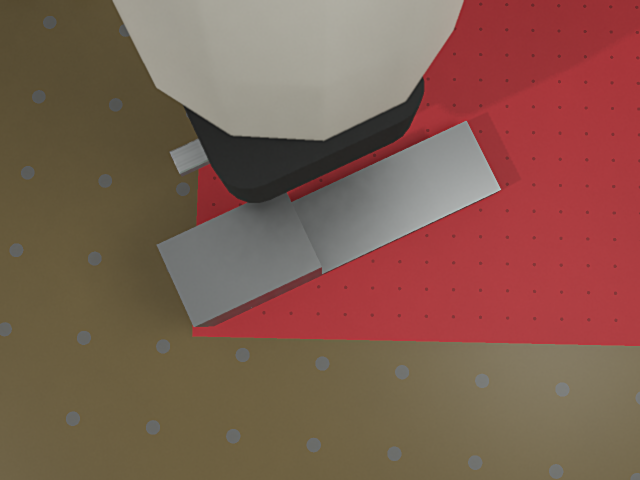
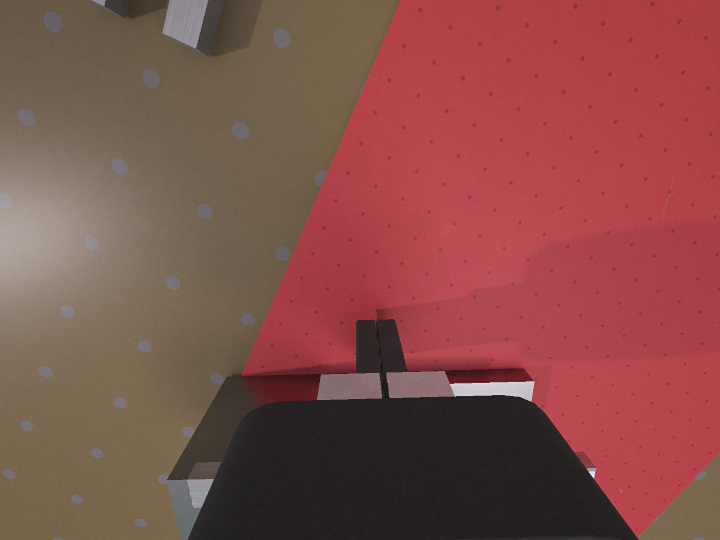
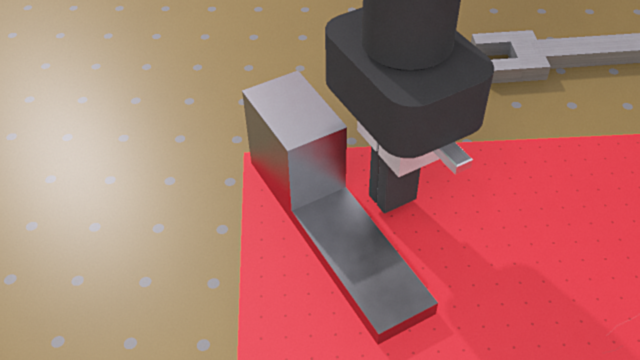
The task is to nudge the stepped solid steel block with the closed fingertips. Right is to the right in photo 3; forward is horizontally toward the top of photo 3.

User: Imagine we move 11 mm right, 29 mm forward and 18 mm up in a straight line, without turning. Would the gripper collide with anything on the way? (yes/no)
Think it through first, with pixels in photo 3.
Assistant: Path of the gripper's tip: (392, 198) to (410, 139)
Height above the table: 6 mm to 24 mm
Nothing is in the way.
Answer: no
